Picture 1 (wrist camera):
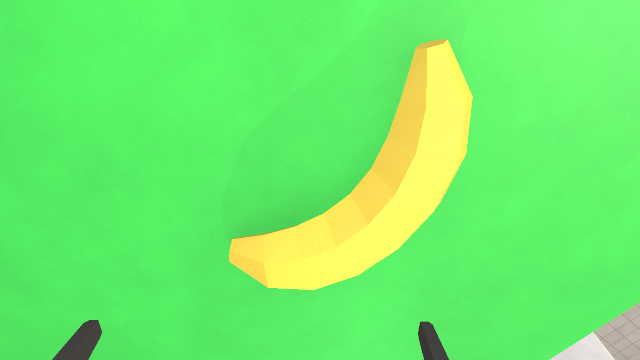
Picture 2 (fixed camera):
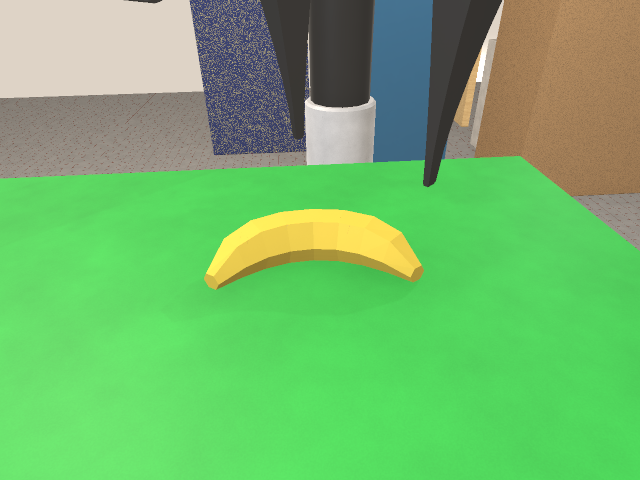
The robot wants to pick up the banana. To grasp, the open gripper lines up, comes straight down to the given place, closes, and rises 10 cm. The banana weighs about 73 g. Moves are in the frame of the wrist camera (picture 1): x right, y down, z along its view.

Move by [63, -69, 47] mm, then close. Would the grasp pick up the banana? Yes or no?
Yes
